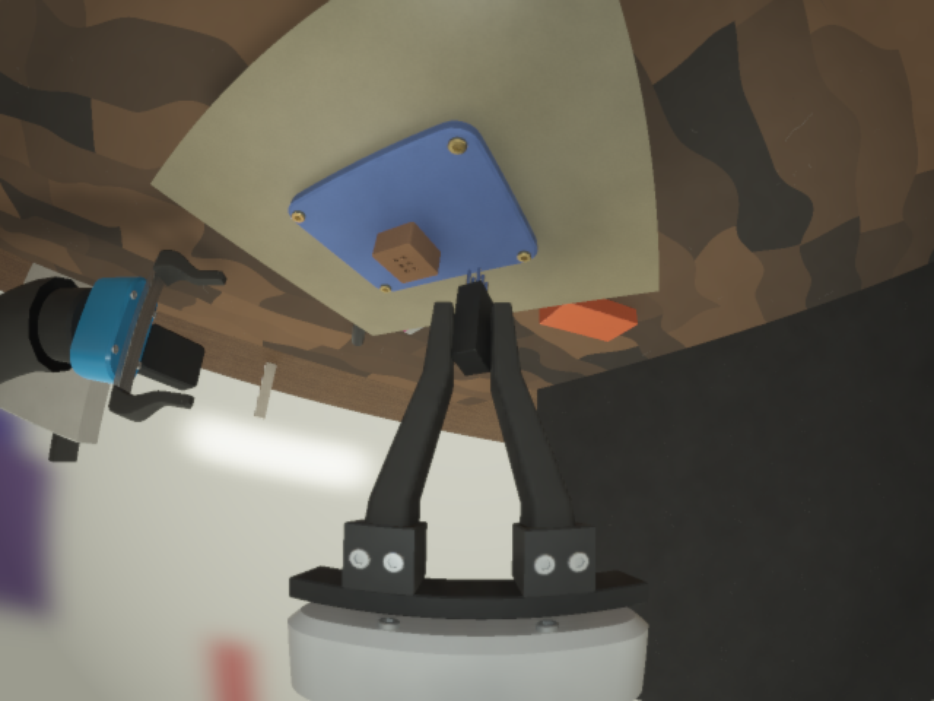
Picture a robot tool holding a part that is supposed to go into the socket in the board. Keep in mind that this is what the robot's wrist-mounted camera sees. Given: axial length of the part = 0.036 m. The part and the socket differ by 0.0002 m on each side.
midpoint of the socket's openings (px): (405, 264)
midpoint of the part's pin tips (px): (478, 277)
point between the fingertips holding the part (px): (472, 317)
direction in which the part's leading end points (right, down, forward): [0.08, -0.80, 0.59]
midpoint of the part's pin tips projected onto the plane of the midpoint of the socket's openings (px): (478, 270)
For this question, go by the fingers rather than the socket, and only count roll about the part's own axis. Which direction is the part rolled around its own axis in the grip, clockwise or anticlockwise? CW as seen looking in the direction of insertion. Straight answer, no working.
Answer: anticlockwise
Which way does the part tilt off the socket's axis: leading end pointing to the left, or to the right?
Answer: right
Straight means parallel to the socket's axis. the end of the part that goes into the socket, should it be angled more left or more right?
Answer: left
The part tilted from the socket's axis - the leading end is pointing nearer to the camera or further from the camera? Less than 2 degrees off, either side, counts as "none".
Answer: further
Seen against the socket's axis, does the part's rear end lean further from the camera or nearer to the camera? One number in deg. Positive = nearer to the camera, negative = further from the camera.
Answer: 14
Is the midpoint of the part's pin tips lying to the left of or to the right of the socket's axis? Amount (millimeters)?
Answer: right, 25.5 mm
